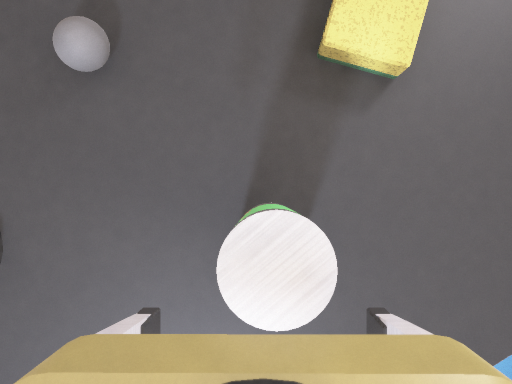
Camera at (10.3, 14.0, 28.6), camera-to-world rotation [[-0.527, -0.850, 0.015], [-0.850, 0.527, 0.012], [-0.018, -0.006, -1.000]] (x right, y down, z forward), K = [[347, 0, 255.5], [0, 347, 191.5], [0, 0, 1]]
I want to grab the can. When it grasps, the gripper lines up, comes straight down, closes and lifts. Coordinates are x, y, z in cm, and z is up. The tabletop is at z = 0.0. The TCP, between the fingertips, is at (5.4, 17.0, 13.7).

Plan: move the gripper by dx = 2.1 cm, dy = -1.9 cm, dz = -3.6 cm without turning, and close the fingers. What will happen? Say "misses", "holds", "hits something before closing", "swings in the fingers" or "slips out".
holds

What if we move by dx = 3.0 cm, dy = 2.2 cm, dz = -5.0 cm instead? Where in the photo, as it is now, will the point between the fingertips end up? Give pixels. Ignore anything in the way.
(203, 269)
